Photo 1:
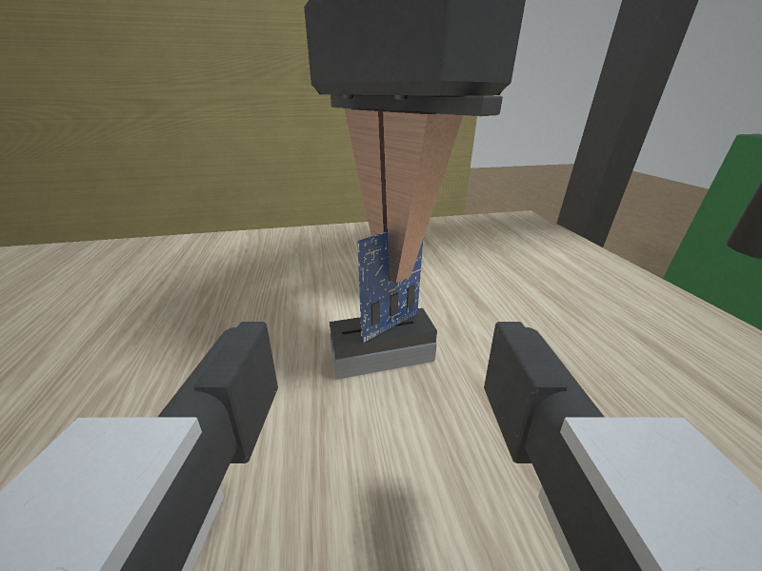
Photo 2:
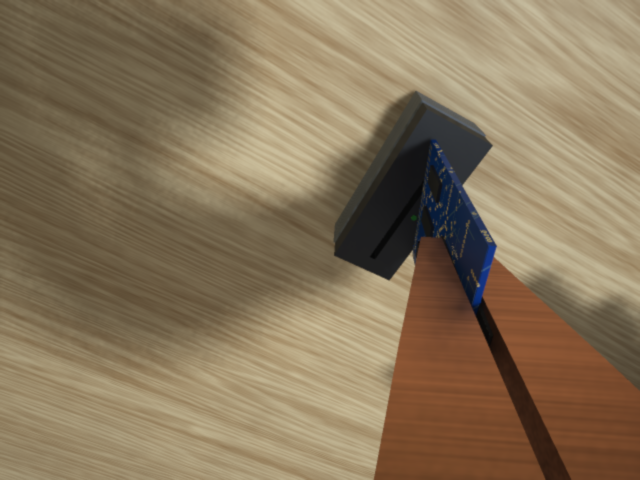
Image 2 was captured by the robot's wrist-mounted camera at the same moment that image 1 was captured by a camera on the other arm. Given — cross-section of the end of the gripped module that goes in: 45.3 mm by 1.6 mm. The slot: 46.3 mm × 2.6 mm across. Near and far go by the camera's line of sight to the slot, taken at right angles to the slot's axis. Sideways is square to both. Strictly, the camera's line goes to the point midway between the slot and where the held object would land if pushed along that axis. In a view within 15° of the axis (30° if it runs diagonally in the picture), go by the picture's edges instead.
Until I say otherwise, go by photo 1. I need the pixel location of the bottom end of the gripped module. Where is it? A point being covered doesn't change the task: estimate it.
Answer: [391, 327]
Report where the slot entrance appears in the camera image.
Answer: [378, 327]
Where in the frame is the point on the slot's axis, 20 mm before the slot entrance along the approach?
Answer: [378, 301]
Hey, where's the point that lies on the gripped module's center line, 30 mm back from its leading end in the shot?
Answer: [392, 286]
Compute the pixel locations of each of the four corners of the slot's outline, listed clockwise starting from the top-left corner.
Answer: [341, 332], [412, 321], [414, 323], [342, 334]
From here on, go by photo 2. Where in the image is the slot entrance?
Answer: [404, 212]
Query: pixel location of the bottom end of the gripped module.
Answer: [422, 201]
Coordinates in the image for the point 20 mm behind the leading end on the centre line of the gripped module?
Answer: [432, 230]
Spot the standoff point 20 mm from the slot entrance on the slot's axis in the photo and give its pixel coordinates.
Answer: [411, 242]
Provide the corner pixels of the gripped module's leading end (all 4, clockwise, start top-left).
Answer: [430, 140], [435, 140], [416, 253], [412, 253]
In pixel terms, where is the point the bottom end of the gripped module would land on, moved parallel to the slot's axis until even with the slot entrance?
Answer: [422, 200]
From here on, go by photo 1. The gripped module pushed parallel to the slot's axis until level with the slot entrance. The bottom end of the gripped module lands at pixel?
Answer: [391, 328]
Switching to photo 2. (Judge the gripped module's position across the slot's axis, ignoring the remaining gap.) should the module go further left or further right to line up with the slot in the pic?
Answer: further left
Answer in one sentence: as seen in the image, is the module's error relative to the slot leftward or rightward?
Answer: Its error is rightward.
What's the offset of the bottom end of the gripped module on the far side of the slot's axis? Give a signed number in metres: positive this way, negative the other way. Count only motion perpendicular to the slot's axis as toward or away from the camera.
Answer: -0.003
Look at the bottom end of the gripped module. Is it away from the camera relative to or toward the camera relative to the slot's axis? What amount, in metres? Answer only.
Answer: toward, 0.003 m
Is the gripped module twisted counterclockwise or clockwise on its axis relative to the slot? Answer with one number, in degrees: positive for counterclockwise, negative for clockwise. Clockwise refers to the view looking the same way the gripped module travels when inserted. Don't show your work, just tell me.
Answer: 26
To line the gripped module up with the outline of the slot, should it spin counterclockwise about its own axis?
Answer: no
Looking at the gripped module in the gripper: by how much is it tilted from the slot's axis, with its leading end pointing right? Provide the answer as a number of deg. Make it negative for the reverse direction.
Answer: 0
